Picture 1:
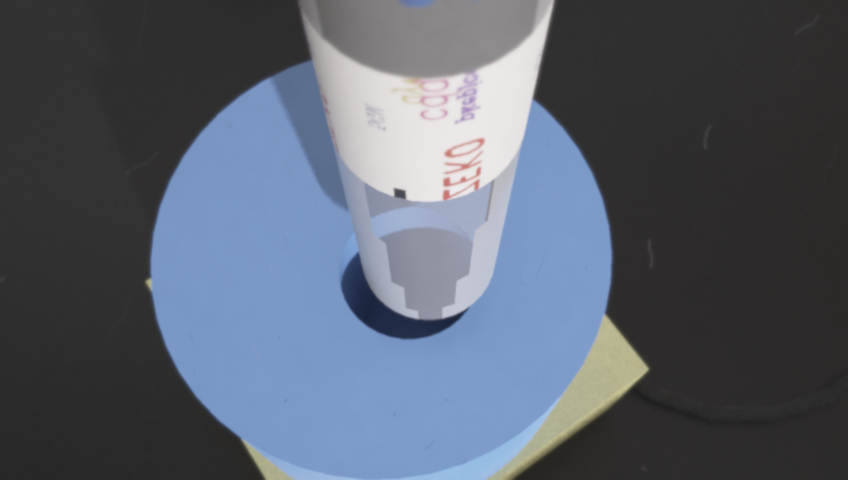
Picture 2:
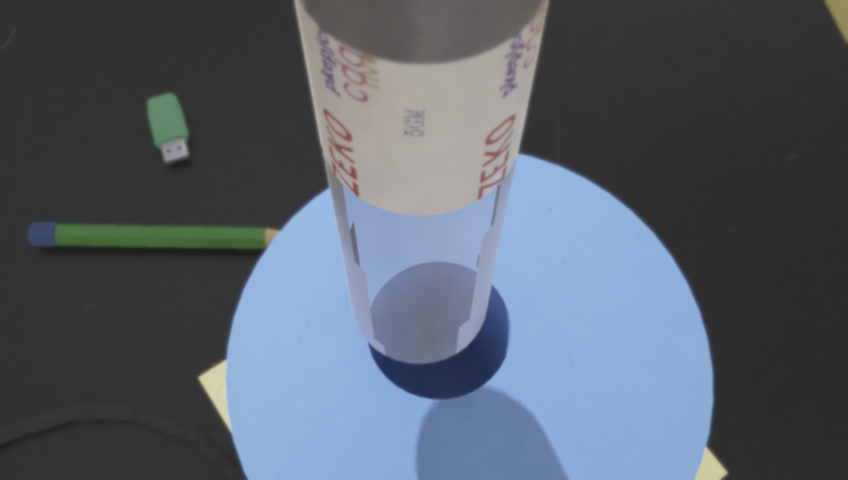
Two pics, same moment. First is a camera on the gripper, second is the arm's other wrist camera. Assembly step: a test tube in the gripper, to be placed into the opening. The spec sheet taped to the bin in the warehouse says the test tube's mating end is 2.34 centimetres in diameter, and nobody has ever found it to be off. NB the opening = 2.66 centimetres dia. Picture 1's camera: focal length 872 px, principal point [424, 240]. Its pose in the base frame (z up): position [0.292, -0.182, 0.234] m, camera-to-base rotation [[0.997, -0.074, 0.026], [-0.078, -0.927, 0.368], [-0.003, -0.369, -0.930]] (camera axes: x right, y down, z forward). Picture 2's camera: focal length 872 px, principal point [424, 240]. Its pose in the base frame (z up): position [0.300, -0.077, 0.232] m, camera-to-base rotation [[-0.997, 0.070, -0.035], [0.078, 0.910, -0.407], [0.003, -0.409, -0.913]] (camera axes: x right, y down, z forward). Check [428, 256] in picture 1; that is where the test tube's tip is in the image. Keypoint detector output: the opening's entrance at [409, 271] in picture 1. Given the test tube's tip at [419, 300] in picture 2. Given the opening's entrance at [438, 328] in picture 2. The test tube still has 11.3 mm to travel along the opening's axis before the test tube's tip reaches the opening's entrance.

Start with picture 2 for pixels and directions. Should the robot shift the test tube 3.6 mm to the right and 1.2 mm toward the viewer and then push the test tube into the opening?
Yes. It's already straight, so go ahead.
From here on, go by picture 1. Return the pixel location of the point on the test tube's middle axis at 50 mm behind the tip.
[427, 124]
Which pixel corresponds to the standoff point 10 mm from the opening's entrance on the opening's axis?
[408, 252]
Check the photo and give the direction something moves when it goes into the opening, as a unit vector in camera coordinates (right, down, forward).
[0.00, 0.37, 0.93]
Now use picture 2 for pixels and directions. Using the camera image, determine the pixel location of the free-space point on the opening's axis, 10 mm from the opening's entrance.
[439, 310]
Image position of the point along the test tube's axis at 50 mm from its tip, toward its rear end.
[420, 144]
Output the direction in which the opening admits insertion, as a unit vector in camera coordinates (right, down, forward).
[0.00, 0.41, 0.91]
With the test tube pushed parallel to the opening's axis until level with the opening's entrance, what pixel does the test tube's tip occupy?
[419, 321]
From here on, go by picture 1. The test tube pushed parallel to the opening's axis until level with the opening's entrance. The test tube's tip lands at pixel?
[428, 277]
